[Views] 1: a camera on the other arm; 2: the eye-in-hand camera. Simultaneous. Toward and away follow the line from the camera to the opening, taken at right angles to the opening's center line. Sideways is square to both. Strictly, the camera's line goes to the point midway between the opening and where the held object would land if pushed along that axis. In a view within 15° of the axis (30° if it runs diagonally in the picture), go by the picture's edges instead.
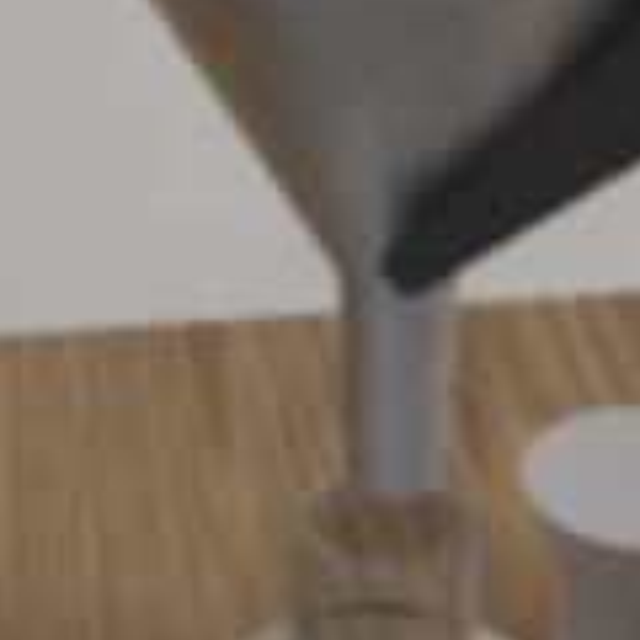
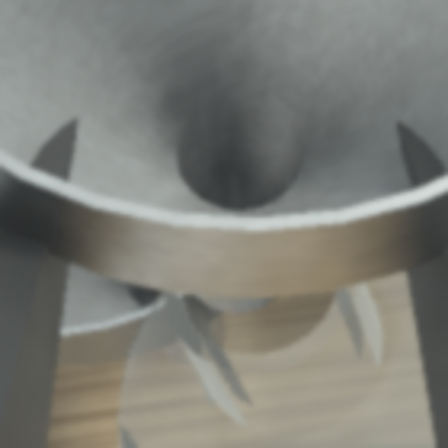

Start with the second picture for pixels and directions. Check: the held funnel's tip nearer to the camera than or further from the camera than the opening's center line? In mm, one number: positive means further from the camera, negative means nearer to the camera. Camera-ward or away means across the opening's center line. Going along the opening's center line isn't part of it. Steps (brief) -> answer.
The second picture: bottom at (236, 264), opening at (259, 279)
The first picture: bottom at (393, 479), opening at (384, 516)
Let g be the gap along the axis, d the offset away from the second picture's camera, and s the offset to the right in the second picture
s ≈ -1.4 mm
In the second picture it looks 2.3 mm out along the axis: 0.46 g + 0.89 d + 0.01 s = 2.3
In the first picture it looks 3.8 mm out along the axis: 0.81 g - 0.27 d + 0.52 s = 3.8
Solving: g = 5.5 mm, d = -0.2 mm
Final answer: -0.2
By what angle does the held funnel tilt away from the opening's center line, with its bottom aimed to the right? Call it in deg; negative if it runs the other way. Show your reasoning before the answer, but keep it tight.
Bottom at (236, 264)
30 mm back along its center line: (239, 112)
If it were straight, that would be at (162, 110)
The difference has a component of 68.8 px to the right
At about 11.99 px/mm, that's 68.8 / 11.99 = 5.7 mm
Its tail end leans asin(5.7 / 30) = 11° that way, so its bottom points to the left
Final answer: -11
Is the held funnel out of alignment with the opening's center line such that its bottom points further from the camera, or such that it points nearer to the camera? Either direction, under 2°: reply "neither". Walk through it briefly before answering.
Bottom at (236, 264)
30 mm back along its center line: (239, 112)
If it were straight, that would be at (162, 110)
The difference has a component of 30.5 px nearer to the camera
At about 10.11 px/mm, that's 30.5 / 10.11 = 3.0 mm
Its tail end leans asin(3.0 / 30) = 6° that way, so its bottom points further from the camera
Final answer: further
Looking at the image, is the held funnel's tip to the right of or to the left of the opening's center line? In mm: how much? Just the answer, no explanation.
left, 1.4 mm
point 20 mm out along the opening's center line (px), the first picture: (387, 354)
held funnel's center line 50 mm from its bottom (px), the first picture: (402, 4)
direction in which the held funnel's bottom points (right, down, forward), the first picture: [0.03, 0.95, 0.32]
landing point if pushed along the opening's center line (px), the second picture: (248, 288)
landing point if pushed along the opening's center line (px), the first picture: (392, 522)
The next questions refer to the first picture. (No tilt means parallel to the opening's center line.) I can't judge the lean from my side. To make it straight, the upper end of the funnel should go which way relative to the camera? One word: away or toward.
toward
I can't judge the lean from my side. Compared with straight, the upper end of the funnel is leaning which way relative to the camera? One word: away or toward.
away
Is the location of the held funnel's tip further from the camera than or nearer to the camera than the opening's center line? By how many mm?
nearer, 1.1 mm
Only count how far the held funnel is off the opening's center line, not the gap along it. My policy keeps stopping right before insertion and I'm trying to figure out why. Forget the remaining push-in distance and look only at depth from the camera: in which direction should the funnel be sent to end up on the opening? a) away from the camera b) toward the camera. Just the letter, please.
a
